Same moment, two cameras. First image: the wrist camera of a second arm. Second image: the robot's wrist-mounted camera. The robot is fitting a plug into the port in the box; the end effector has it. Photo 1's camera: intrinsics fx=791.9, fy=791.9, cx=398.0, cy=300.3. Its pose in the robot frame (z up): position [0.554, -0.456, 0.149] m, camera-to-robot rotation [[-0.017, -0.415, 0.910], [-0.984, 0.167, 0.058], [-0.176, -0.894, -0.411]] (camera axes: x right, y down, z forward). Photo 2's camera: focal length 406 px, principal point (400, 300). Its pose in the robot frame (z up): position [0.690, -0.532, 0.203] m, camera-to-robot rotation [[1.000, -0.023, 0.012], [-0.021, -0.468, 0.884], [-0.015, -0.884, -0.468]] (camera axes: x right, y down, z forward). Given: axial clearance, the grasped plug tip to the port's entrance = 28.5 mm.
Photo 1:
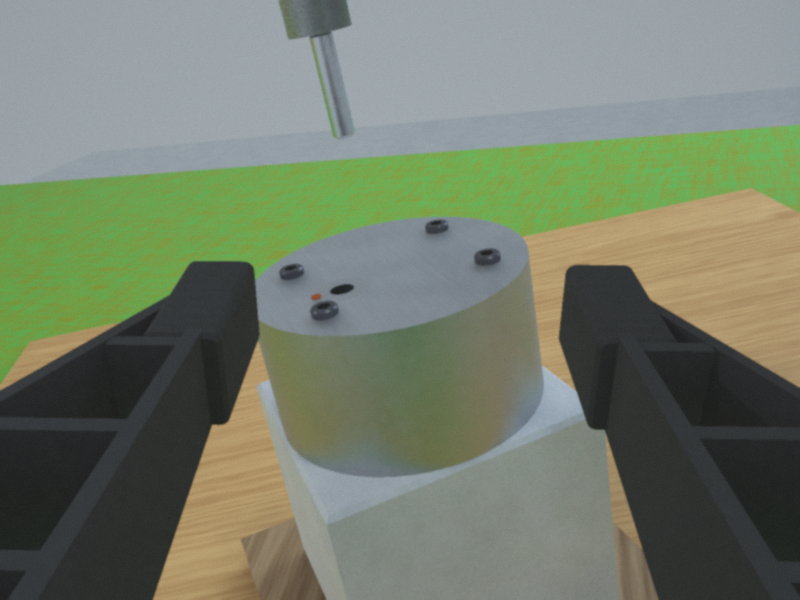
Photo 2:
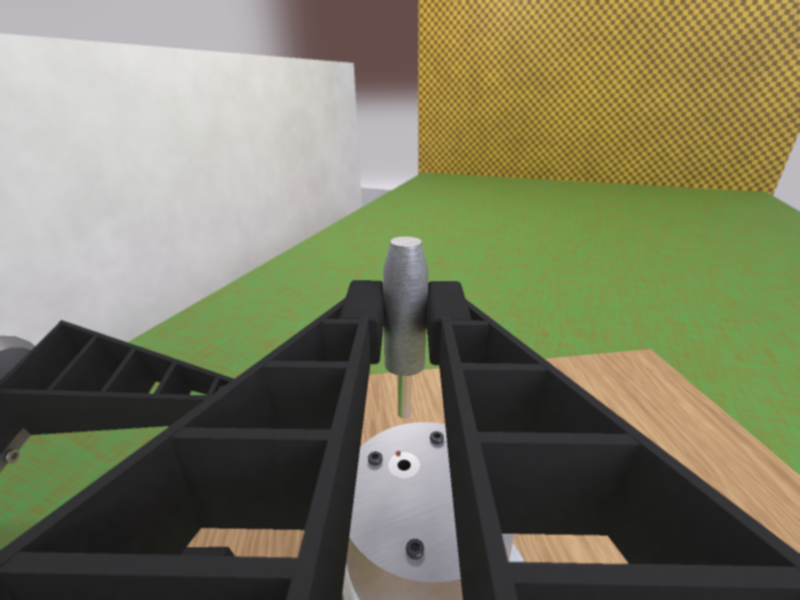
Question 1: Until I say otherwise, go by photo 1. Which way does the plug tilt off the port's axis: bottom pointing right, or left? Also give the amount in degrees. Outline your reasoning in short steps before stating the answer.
Bottom at (344, 137)
20 mm back along its center line: (317, 19)
If it were straight, that would be at (320, 18)
The difference has a component of 3.2 px left
At about 6.04 px/mm, that's 3.2 / 6.04 = 0.5 mm
Its upper end leans asin(0.5 / 20) = 1° that way, so its bottom points right
=> 1° right

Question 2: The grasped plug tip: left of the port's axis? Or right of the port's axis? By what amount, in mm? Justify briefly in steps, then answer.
Bottom at (344, 137), port at (342, 289)
Gap along the axis ≈ 28.5 mm
Pushed straight in, it lands at (375, 283)
Its miss has a component of 33.7 px right
Scale that way ≈ 5.25 px/mm
Offset = 33.7 / 5.25 = 6.4 mm
=> 6.4 mm right

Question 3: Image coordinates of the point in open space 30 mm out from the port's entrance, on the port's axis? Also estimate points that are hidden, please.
(306, 135)

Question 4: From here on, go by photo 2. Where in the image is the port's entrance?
(404, 465)

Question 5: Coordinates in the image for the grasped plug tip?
(404, 415)

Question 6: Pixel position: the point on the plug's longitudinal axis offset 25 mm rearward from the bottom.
(404, 341)

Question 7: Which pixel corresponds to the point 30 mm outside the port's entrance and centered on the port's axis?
(403, 396)

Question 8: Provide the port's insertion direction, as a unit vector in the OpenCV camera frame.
[0.01, 0.88, 0.47]

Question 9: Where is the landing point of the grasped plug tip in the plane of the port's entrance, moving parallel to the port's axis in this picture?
(405, 481)

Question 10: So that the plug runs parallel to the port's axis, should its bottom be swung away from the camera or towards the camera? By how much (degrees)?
2° away

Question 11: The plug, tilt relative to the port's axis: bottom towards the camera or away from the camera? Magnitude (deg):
2° towards
